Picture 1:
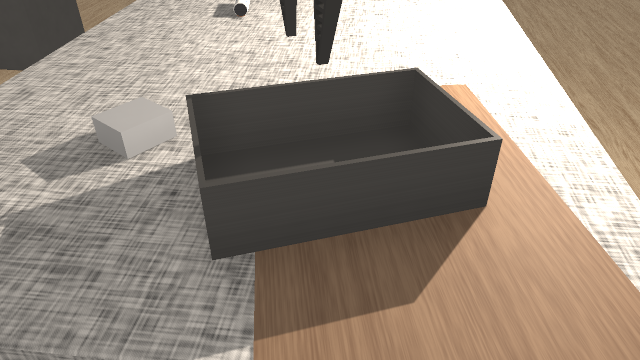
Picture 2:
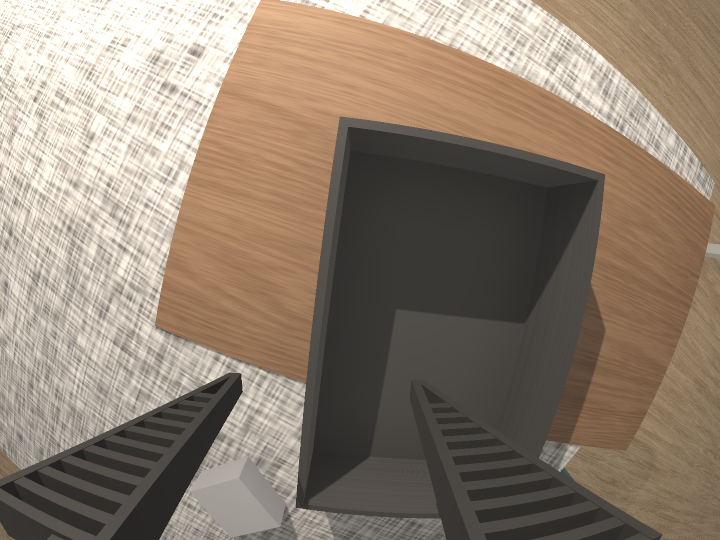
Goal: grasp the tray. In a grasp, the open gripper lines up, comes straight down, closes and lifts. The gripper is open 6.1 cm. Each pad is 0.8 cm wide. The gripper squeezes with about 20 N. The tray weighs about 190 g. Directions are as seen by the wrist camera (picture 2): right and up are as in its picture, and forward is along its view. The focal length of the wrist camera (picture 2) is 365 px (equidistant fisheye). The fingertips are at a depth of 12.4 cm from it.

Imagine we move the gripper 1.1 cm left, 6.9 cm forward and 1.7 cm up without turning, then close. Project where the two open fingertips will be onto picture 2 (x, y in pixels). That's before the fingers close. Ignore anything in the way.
(260, 313) and (372, 317)

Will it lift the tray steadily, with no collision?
Yes

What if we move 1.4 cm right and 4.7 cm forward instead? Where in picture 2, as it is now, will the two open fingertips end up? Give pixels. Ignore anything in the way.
(299, 355) and (425, 357)

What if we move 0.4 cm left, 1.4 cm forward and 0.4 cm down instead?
(243, 381) and (395, 388)

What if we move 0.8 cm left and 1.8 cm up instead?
(217, 333) and (387, 340)

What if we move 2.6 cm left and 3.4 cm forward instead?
(212, 357) and (341, 365)
